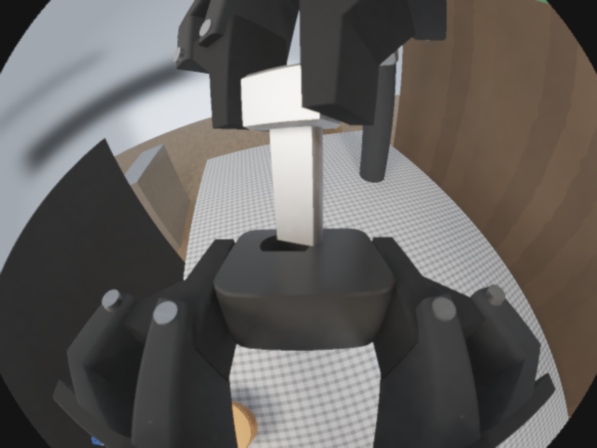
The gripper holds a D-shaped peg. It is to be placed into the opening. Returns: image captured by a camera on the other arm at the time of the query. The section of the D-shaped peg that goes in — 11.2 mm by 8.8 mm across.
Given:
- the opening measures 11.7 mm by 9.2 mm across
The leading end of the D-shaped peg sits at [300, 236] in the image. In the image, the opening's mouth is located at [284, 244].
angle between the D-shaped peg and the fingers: 5°
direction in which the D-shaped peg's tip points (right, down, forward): [0.04, 0.92, 0.40]
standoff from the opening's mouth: 0.3 mm
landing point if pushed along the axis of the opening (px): [300, 237]
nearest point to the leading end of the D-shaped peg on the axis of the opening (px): [284, 243]
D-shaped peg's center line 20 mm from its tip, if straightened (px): [298, 153]

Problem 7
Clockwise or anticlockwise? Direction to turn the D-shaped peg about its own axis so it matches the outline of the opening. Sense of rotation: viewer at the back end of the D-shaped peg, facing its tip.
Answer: anticlockwise

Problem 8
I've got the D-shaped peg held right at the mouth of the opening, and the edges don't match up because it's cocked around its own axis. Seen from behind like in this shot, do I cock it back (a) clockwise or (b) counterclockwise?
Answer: b

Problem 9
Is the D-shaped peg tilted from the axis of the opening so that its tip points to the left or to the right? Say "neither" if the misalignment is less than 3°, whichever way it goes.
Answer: neither

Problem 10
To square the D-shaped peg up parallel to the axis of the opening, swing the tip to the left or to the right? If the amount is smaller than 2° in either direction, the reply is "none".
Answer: none

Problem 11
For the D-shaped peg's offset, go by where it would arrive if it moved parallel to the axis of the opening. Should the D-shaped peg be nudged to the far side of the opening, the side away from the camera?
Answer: No

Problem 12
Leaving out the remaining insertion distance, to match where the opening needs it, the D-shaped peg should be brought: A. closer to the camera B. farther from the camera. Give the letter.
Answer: A
